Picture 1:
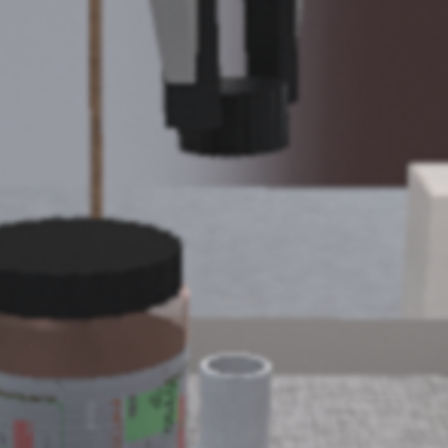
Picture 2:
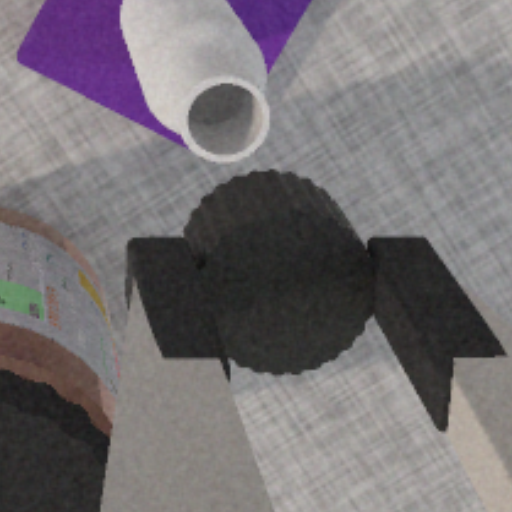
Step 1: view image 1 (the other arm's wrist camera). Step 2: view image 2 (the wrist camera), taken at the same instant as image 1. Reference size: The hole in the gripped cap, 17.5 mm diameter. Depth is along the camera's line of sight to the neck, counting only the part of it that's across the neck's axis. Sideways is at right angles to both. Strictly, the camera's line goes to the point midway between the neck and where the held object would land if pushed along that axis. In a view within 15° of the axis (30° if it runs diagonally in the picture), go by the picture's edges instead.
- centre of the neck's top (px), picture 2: [225, 119]
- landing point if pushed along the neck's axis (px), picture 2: [212, 136]
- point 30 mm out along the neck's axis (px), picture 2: [257, 183]
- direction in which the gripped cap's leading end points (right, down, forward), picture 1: [0.04, 0.96, 0.29]
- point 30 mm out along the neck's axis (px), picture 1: [238, 230]
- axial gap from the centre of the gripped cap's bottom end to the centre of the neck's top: 47.1 mm
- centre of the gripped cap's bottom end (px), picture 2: [264, 249]
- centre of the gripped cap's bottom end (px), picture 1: [233, 146]
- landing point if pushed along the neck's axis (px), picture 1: [229, 359]
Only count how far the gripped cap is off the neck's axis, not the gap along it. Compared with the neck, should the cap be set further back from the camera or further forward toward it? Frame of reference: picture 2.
Further forward
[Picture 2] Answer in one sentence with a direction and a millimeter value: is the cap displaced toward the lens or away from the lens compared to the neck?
It is displaced 1.7 mm away from the lens.
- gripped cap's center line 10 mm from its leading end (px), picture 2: [281, 283]
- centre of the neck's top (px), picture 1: [235, 365]
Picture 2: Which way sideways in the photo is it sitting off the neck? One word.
left
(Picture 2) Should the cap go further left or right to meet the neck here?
right
